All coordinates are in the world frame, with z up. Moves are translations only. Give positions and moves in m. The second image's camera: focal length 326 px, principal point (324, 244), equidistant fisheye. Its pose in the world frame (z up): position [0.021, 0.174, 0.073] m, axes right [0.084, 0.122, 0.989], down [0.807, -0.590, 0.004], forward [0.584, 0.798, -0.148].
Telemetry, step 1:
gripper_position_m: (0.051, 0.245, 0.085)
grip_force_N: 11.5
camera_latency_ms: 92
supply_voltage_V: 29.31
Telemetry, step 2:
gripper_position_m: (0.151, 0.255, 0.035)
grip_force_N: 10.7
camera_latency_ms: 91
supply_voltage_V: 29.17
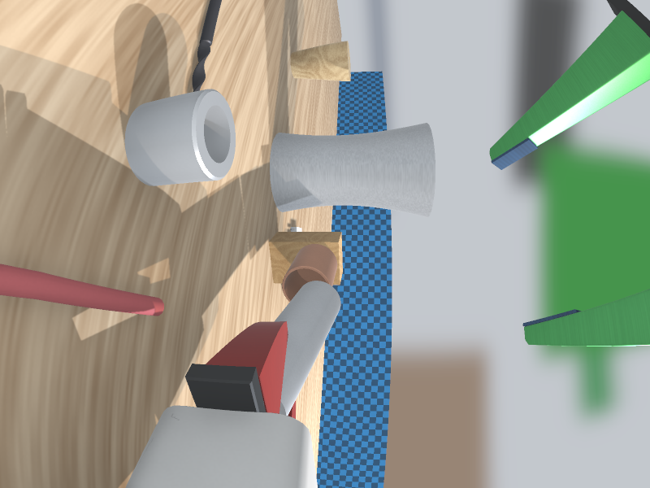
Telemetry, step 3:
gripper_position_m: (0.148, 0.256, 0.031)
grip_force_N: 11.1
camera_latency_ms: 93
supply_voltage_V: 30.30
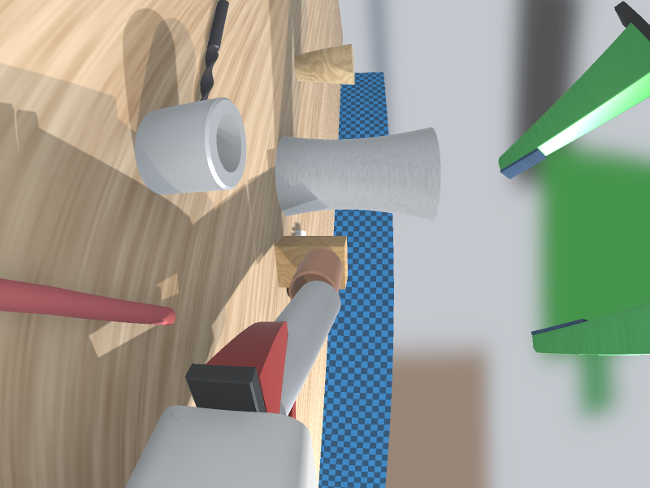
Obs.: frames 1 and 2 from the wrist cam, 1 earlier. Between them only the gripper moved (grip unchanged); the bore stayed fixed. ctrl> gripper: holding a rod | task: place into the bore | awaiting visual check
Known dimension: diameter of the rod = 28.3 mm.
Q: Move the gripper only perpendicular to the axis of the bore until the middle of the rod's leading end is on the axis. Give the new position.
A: (0.144, 0.257, 0.027)
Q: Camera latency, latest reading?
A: 93 ms
